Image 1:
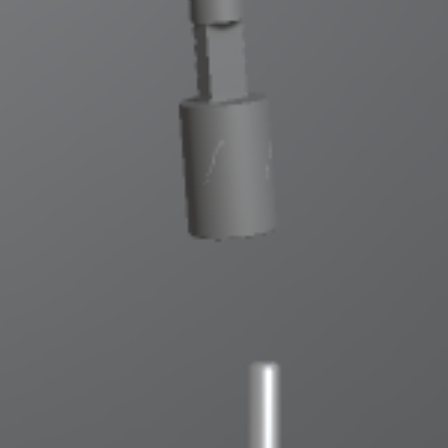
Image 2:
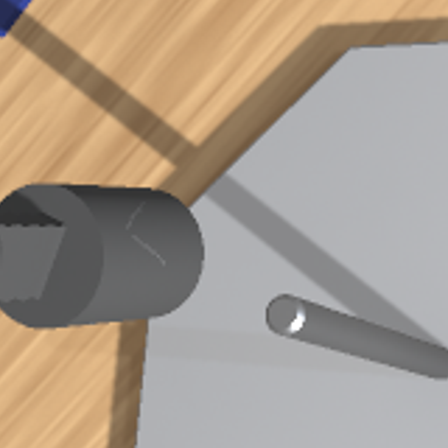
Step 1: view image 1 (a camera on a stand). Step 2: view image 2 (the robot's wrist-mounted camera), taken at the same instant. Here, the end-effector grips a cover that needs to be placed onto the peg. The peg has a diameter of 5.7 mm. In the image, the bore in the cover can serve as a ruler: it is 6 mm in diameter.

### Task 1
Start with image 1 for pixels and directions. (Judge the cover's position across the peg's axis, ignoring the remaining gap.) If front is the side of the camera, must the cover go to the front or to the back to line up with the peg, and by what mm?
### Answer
To the front, 7.5 mm.
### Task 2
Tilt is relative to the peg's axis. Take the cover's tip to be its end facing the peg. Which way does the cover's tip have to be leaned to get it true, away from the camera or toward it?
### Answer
Toward
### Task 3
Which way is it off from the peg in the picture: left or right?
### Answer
Left
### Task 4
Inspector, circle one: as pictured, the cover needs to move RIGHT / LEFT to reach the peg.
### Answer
Right
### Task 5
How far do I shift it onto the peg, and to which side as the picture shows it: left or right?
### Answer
5.9 mm to the right
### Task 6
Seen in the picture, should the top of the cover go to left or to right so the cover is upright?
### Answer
right
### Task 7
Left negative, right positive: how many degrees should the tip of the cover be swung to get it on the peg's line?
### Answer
-4°
